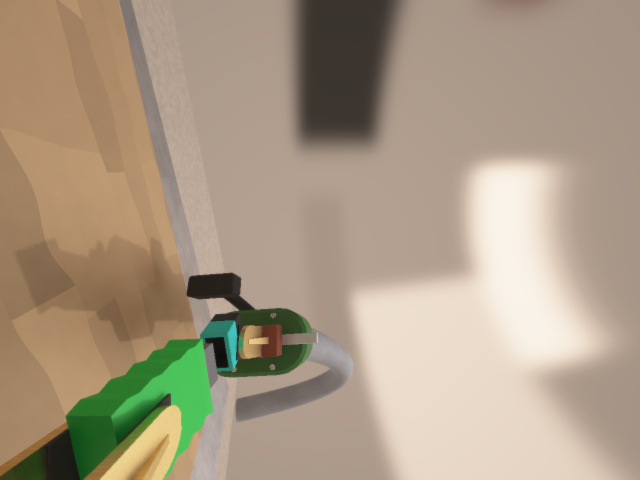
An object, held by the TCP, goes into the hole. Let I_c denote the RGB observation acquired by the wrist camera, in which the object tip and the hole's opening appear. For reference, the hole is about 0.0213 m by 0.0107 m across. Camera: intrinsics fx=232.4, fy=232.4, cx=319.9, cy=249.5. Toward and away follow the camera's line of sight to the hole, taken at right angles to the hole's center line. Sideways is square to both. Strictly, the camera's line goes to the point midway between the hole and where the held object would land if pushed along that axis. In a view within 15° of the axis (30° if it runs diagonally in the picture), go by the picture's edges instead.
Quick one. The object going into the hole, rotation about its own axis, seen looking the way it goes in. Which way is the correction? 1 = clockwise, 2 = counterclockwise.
1

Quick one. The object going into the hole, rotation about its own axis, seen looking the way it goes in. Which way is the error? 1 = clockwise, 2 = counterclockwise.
2

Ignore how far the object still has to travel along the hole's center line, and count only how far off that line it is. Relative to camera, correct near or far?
Far

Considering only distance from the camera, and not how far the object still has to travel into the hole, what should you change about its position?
Move it farther from the camera

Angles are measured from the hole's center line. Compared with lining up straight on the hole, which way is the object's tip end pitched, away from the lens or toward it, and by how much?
Away from the lens, 2°

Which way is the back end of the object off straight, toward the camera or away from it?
Toward the camera, by 2°.

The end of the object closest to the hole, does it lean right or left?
It leans right.

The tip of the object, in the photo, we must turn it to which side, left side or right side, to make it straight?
left

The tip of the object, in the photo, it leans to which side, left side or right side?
right

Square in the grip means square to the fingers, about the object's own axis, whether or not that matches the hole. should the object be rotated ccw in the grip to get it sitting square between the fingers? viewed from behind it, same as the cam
no

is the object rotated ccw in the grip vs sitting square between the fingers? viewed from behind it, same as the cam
yes

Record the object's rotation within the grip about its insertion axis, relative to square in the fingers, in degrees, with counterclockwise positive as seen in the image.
+4°
